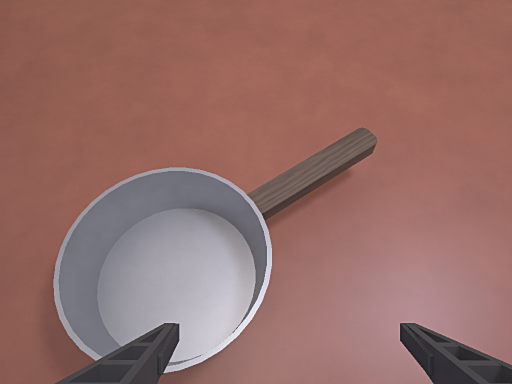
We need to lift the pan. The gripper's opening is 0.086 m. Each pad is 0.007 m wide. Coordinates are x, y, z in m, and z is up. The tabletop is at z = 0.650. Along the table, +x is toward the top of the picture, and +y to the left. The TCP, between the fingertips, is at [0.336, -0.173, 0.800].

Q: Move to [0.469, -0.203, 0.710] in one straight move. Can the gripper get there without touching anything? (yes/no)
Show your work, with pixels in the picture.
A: Path of the gripper's tip: [289, 331] to [312, 177]
Height above the table: 0.150 m to 0.060 m
Nothing is in the way.
Answer: yes
